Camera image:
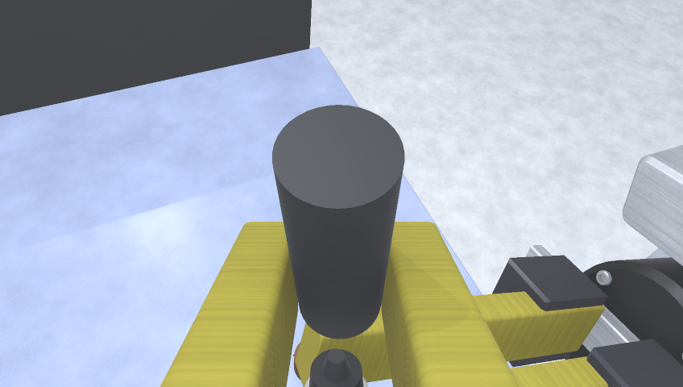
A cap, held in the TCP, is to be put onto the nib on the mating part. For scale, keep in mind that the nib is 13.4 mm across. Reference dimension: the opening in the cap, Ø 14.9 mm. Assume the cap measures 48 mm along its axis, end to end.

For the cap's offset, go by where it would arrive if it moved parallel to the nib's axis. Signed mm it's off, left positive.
-0.9 mm
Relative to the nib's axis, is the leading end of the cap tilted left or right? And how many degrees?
0°
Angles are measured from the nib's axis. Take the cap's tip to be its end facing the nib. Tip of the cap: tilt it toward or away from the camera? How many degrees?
Toward, 21°
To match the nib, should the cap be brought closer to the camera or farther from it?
Closer
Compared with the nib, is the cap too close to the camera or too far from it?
Too far
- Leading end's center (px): (339, 298)
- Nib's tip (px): (336, 355)
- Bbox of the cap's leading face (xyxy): [298, 261, 381, 339]
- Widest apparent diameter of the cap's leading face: 83 px
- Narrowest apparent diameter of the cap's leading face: 77 px
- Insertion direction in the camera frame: [0.00, 0.82, 0.58]
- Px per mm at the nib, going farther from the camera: 3.6
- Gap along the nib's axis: 0.0169 m
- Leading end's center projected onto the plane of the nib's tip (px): (339, 350)
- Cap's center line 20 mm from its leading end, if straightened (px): (339, 223)
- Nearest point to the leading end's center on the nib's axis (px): (335, 304)
